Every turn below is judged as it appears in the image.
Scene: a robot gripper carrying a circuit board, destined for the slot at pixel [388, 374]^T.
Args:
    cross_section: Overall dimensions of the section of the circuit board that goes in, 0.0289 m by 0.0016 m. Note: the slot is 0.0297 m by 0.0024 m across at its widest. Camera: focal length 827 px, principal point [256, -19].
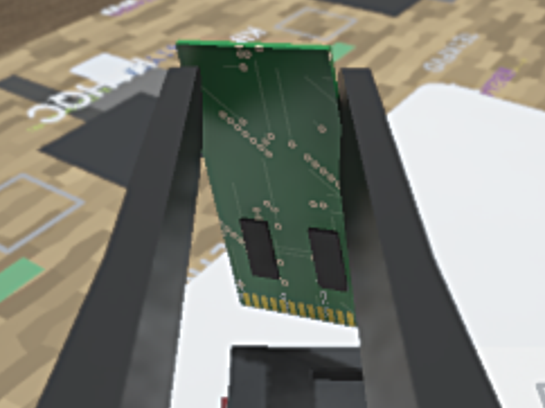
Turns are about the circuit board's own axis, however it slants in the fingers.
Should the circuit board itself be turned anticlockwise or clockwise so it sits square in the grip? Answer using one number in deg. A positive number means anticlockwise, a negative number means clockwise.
23

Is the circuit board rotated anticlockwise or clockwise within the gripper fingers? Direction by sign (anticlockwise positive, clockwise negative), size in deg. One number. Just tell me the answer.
-23
